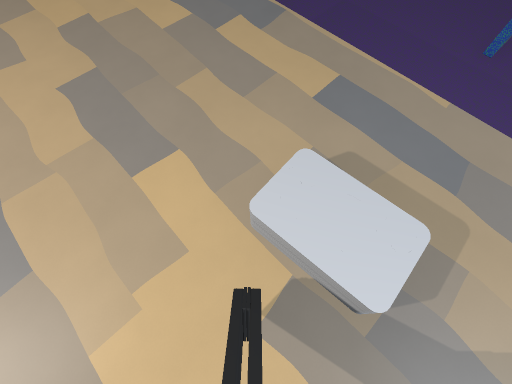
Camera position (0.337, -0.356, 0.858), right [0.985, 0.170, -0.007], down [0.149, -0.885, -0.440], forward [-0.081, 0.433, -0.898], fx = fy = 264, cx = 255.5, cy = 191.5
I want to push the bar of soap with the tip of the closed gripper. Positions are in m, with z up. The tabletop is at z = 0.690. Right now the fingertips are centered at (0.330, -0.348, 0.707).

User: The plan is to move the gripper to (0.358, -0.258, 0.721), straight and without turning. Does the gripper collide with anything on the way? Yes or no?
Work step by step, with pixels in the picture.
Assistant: Path of the gripper's tip: (247, 302) to (318, 154)
Height above the table: 0.017 m to 0.031 m
After 0.031 m, a finger hits the bar of soap at (284, 239).
Answer: Yes
